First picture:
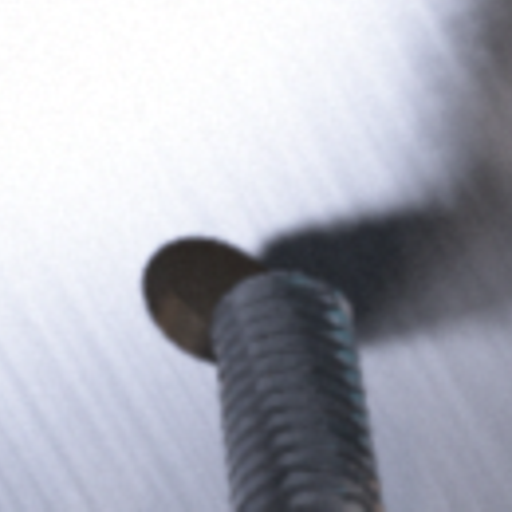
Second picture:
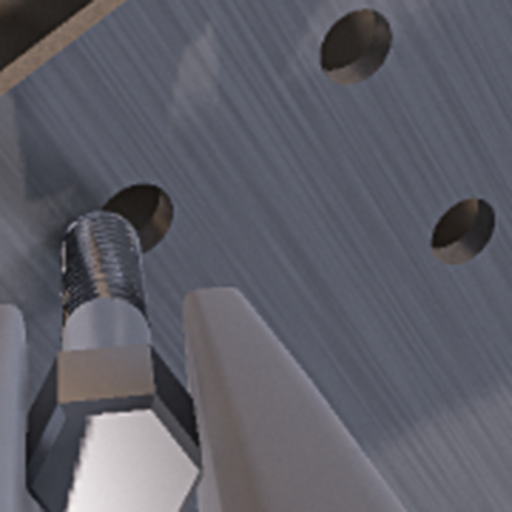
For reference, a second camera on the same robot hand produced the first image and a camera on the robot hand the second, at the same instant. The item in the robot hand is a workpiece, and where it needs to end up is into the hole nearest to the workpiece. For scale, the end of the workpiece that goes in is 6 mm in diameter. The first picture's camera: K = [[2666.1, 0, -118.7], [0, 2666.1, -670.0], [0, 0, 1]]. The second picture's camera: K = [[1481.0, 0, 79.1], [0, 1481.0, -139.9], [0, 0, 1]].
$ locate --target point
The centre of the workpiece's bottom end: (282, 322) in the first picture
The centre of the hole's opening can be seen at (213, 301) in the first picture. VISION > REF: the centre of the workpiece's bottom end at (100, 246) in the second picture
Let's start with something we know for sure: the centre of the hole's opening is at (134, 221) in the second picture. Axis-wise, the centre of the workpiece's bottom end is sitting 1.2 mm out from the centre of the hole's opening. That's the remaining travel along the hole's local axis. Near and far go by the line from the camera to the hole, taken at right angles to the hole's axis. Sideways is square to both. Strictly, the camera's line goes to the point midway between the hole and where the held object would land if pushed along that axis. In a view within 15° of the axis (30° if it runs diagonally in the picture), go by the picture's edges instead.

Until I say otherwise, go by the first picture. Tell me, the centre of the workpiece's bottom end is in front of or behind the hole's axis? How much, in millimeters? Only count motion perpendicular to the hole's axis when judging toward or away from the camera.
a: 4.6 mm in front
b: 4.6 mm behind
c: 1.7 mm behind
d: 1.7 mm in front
d
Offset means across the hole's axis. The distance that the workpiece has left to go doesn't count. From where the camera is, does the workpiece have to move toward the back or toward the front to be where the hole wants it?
back
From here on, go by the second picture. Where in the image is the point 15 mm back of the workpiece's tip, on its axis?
(107, 354)
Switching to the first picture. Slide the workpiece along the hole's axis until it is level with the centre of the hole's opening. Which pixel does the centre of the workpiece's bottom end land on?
(289, 305)
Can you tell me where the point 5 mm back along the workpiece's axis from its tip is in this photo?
(295, 419)
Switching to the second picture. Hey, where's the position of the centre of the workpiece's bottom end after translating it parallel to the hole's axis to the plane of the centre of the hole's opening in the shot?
(94, 237)
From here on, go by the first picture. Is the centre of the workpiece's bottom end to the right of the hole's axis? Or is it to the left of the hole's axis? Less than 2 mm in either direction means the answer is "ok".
Right
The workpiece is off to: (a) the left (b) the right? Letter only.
b
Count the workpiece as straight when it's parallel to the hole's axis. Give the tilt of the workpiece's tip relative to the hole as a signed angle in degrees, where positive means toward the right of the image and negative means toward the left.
-22°
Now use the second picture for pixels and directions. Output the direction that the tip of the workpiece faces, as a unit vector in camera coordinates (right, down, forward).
[-0.02, -0.21, 0.98]
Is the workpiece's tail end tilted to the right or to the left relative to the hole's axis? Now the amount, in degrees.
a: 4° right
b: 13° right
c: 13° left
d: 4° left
c
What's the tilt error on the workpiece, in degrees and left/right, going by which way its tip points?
13° right
